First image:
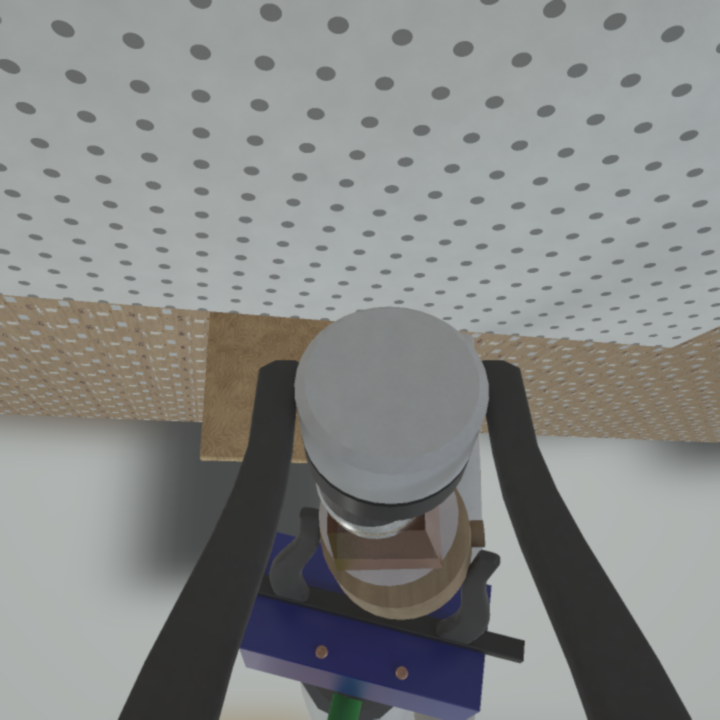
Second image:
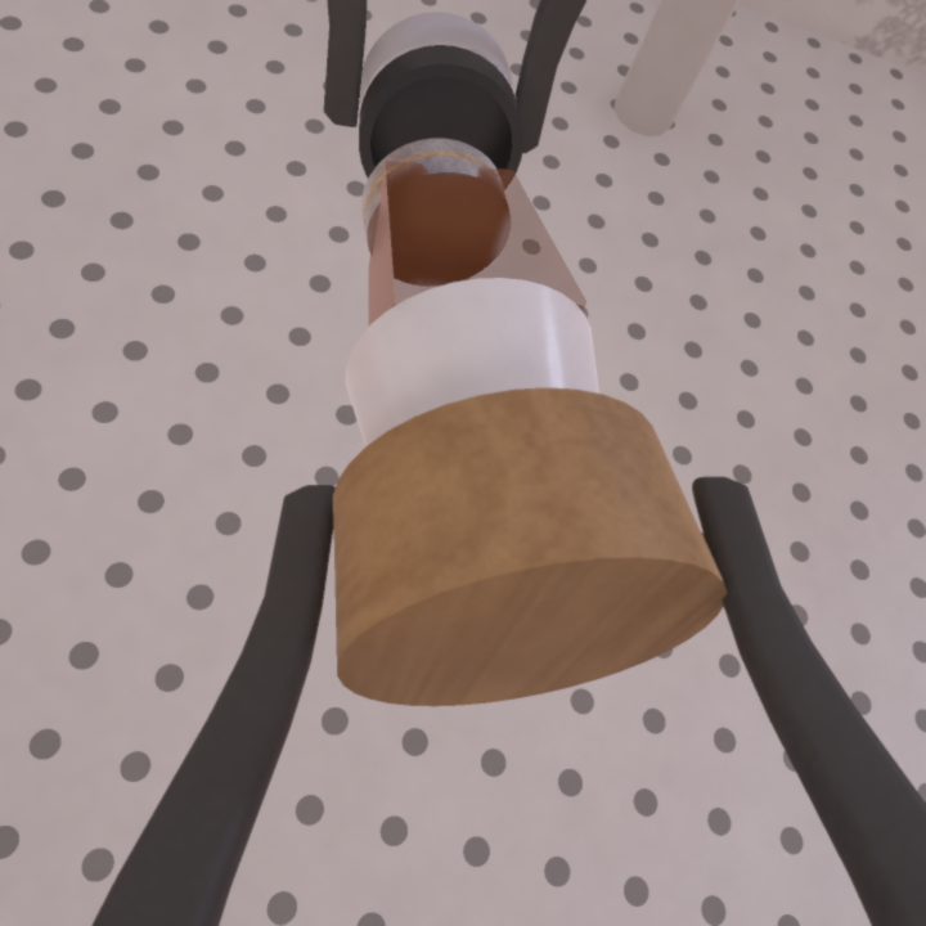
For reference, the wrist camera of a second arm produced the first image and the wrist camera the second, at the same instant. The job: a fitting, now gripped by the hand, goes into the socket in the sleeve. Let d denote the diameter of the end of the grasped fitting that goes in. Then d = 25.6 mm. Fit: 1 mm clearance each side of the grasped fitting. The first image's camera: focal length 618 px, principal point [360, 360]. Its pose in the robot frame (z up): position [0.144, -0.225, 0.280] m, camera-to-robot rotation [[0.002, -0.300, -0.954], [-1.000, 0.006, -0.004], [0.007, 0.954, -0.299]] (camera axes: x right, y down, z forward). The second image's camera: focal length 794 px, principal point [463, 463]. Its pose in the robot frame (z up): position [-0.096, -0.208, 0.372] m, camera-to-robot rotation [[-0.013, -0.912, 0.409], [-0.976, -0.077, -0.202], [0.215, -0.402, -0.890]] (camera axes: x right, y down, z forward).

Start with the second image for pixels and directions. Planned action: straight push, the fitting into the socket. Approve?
No. Swing the fitting's tail end 6° left and 8° closer to the camera, pivoting on its leading end. Move the fitting 2.7 mm right. Then slide it straight in.
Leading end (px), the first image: [371, 470]
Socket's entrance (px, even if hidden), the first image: [386, 441]
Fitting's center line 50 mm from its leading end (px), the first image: [390, 519]
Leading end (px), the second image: [431, 196]
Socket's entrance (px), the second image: [441, 148]
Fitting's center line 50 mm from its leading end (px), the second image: [482, 420]
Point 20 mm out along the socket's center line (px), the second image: [447, 207]
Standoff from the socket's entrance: 16.5 mm
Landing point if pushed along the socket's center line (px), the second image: [427, 148]
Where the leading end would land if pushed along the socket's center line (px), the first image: [373, 438]
